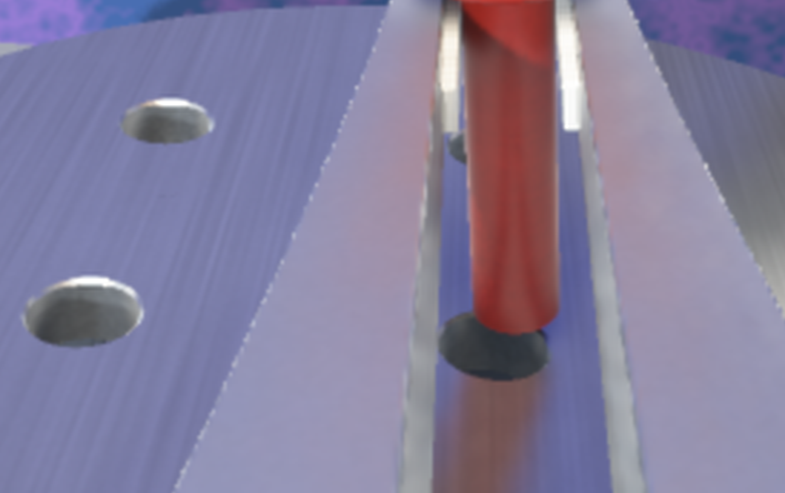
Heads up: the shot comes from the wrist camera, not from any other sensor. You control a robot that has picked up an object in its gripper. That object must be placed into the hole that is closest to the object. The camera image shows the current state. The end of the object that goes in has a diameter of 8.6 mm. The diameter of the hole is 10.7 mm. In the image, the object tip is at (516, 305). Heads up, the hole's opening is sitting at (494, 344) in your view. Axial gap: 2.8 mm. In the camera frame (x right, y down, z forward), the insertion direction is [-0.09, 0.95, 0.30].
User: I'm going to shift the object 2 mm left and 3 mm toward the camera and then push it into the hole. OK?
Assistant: No. Tilt the object's tail end 6.7° right and 4.2° away from the camera, pivoting on its leading end. Then make that move, and guide it straight in.
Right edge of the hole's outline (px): (549, 351)
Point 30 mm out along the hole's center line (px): (524, 63)
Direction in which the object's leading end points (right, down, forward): [0.03, 0.93, 0.36]
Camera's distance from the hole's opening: 15.3 cm
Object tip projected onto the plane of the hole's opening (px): (513, 329)
